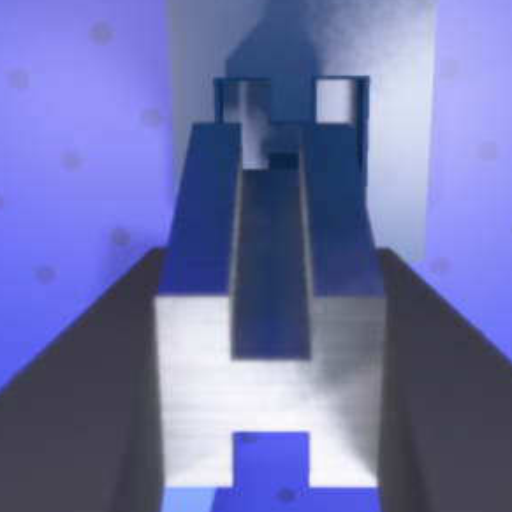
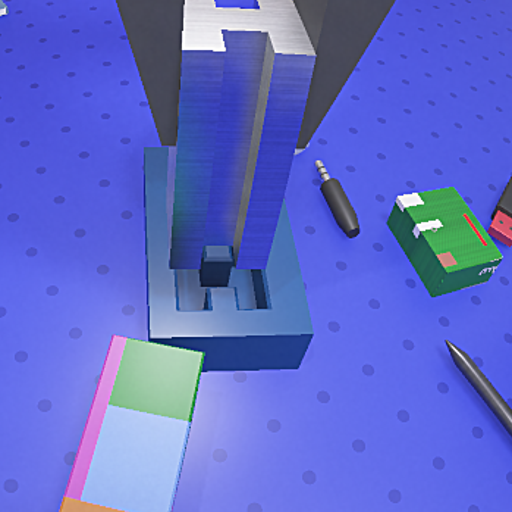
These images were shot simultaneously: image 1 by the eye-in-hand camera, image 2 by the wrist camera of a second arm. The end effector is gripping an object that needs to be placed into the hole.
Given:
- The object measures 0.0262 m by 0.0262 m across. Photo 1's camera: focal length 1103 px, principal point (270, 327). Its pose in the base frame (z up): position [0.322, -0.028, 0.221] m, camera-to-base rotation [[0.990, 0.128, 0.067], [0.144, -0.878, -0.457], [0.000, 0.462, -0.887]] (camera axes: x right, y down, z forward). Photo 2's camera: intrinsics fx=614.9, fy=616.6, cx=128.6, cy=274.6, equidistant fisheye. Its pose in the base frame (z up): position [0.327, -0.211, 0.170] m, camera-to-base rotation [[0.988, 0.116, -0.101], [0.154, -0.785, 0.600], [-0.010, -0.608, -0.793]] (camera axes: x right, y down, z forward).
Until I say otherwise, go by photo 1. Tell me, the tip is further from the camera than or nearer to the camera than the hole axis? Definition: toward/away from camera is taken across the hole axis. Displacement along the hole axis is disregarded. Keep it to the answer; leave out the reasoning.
further
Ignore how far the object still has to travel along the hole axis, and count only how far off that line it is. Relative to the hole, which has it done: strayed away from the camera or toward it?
away
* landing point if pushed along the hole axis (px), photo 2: (207, 275)
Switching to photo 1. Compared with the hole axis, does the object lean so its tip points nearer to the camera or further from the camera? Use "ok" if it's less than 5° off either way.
ok
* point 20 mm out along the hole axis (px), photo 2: (227, 228)
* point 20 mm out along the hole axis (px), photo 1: (294, 189)
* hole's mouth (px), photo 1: (292, 152)
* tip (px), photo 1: (270, 195)
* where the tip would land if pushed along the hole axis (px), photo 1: (270, 158)
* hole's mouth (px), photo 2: (220, 271)
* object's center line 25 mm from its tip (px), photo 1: (270, 253)
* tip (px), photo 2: (214, 232)
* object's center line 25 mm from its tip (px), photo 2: (223, 166)
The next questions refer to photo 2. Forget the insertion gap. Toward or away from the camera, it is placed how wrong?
Too much toward the camera
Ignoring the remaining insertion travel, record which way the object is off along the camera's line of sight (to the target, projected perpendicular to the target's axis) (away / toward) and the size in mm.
Toward, 2.1 mm
